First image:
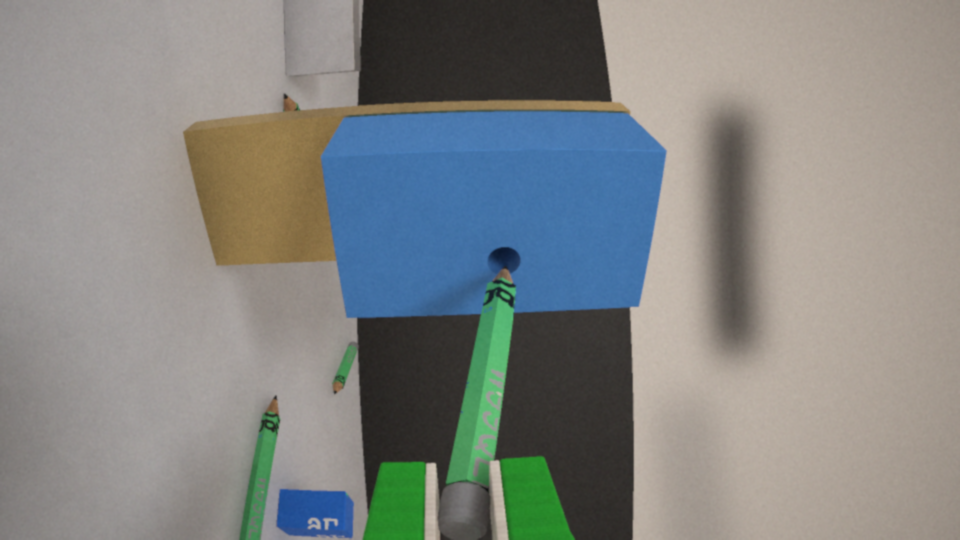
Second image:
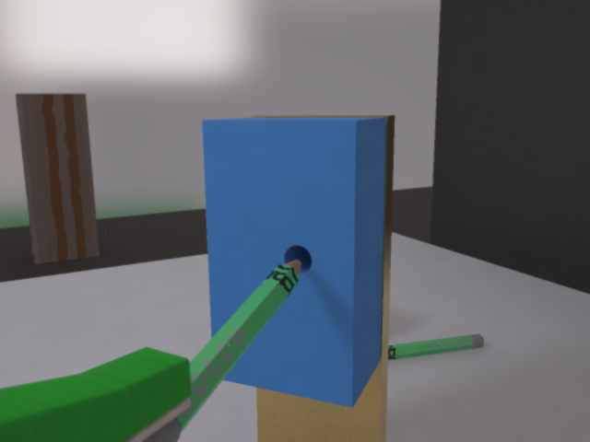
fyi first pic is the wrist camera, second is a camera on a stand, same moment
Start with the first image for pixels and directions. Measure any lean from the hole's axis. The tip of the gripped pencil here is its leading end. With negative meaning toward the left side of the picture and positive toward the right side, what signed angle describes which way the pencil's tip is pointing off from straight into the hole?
+11°
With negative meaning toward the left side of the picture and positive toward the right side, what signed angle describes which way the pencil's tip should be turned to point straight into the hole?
-11°
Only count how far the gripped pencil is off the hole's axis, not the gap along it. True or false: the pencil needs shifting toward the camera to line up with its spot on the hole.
True
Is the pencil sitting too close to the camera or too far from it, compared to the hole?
Too far
